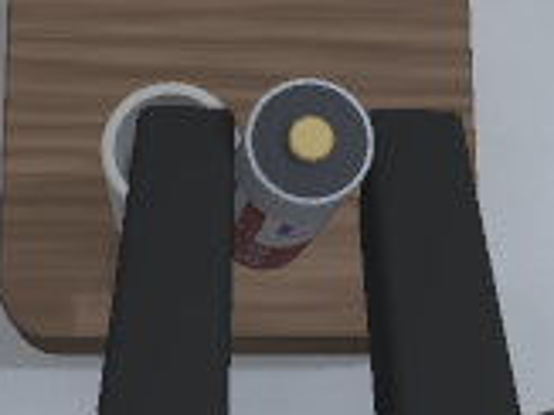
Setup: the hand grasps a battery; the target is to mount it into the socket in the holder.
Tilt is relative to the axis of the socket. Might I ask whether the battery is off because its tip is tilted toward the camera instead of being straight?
No
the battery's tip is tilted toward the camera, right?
no
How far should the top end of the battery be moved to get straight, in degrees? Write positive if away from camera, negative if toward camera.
+4°
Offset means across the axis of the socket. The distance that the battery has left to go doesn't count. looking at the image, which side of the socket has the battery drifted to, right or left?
right
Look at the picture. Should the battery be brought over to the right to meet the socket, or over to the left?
left
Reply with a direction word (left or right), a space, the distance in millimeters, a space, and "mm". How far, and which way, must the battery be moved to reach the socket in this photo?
left 13 mm
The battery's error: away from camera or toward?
Toward the camera.
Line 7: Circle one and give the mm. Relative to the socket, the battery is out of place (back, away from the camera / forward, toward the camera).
Forward, toward the camera, 11 mm
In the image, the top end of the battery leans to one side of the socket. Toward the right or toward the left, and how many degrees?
Toward the right, 4°
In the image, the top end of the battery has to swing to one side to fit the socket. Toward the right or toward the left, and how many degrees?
Toward the left, 4°
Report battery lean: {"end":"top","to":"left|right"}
{"end":"top","to":"right"}
